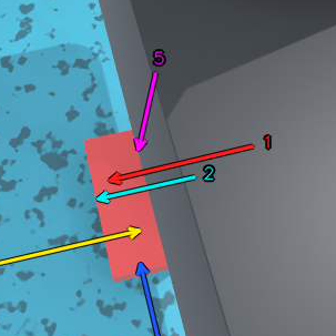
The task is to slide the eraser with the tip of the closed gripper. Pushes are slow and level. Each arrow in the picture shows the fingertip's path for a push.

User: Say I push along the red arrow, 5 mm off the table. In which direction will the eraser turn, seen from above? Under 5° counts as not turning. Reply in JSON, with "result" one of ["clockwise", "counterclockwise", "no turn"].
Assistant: {"result": "counterclockwise"}

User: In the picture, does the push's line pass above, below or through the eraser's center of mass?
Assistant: Above it

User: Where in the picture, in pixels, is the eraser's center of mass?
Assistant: (126, 203)
